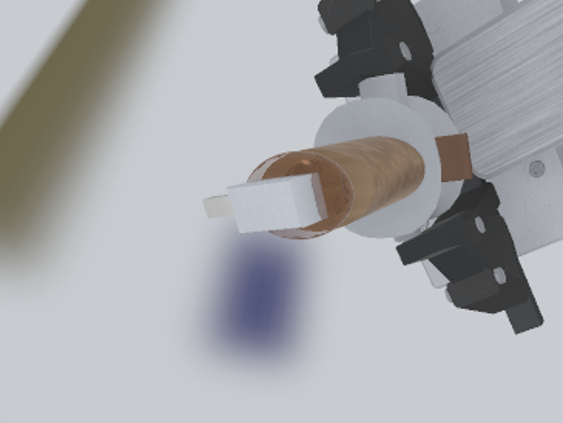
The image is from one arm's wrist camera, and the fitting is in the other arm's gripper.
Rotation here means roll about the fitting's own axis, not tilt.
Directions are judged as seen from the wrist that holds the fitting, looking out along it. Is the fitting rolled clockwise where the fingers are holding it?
no
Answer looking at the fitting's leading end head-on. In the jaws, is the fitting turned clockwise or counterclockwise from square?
clockwise
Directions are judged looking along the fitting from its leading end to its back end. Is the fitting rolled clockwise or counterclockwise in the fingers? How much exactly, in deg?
clockwise, 17 deg
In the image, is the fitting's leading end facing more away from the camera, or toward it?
toward
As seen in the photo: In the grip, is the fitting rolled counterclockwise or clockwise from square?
clockwise
